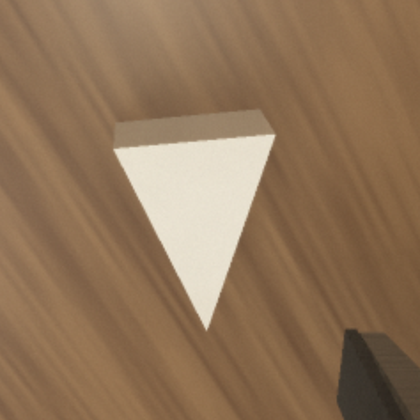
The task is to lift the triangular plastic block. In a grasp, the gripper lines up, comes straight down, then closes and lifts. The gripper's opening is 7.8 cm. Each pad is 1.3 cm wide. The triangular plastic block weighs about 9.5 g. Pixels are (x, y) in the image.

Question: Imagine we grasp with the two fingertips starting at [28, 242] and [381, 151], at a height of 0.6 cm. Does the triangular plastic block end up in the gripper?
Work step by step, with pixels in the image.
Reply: Way in: clear.
The fingers overlap it by 0.9 cm from their tips.
Width at the pads: 2.3 cm
Once gripped, the pads press on it about 20° from head-on.
Weight: about 9.5 g
Center of mass: [194, 193], 0.2 cm horizontally from the middle of where it's gripped
The pads can hold that.
Answer: Yes.
